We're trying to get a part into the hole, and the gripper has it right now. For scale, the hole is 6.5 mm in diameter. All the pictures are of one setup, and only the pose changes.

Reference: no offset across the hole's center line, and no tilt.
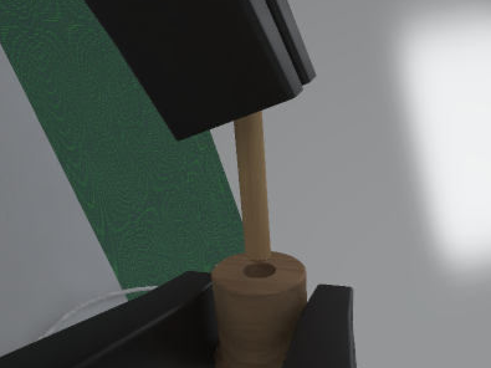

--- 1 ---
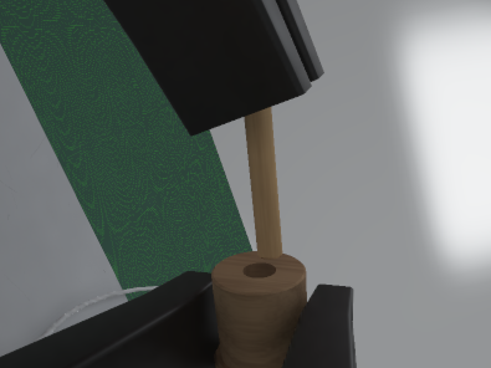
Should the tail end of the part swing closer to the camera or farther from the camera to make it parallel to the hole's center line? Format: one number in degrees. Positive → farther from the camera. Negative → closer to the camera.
-6

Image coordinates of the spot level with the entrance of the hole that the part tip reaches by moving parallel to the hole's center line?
(271, 268)

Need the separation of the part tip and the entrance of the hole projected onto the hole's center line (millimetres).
2.9

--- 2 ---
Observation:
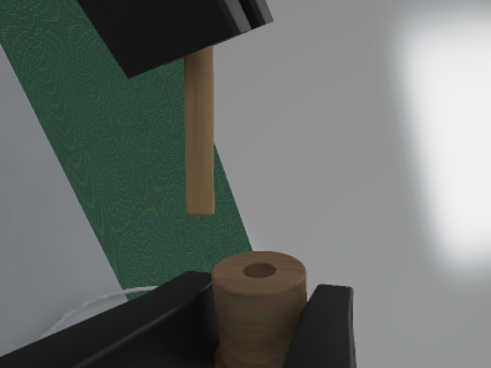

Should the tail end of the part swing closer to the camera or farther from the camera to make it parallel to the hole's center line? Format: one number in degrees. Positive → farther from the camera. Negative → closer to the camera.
-17

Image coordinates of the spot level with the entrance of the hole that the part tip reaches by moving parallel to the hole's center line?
(207, 269)

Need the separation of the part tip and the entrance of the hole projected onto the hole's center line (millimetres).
11.5

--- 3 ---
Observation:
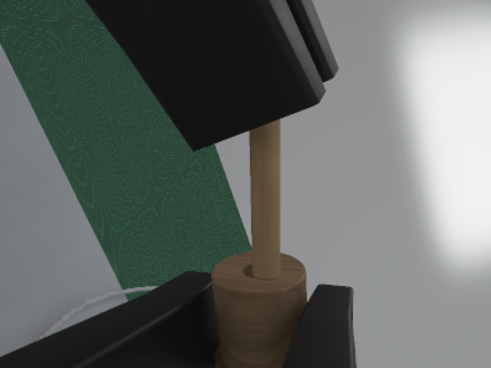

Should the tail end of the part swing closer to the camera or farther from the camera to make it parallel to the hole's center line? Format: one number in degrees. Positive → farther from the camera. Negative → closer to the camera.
-6

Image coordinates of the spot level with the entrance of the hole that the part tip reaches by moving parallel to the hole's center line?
(267, 298)

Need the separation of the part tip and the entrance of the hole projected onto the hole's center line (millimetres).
4.6

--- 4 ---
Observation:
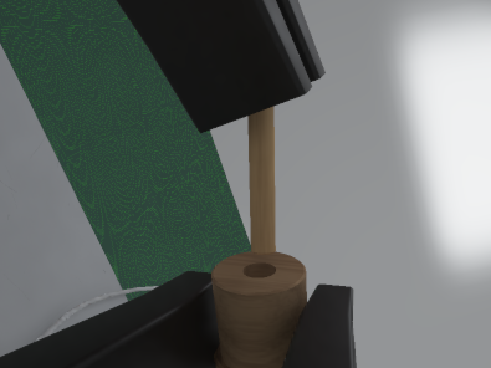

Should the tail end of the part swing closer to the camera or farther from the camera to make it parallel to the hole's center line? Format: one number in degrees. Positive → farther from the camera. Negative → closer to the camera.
-16

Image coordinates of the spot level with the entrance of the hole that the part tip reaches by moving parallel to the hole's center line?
(264, 263)

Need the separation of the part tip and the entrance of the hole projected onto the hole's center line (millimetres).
2.3

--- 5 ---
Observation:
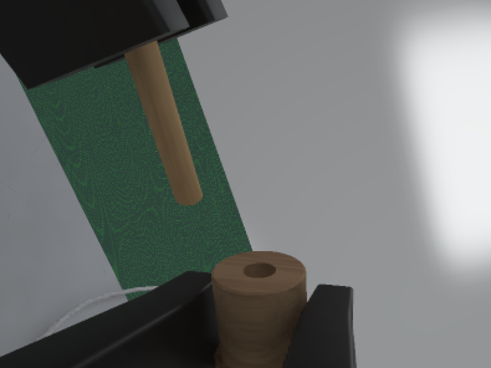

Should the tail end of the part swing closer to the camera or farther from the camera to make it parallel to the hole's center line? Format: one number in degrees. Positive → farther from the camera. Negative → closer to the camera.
19

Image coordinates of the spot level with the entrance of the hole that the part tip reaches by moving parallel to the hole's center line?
(198, 264)

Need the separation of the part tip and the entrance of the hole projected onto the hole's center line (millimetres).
14.0

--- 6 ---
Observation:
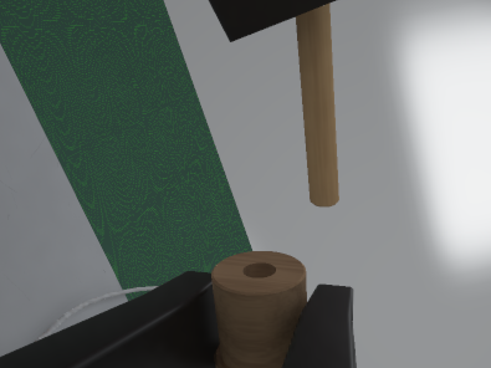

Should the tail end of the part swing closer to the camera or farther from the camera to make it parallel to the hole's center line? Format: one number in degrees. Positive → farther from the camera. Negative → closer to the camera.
1

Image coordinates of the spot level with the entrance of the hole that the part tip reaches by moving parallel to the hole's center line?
(325, 302)

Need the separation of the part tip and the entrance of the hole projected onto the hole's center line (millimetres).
19.6

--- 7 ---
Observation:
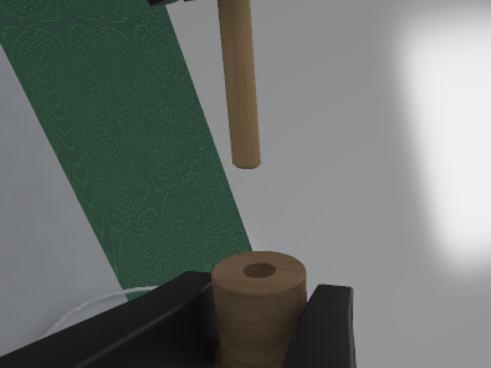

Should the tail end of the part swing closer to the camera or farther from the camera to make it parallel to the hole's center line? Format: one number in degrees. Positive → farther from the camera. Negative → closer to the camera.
0

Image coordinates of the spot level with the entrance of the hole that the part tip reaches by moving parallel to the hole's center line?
(255, 273)

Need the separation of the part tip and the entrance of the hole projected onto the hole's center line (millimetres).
21.8
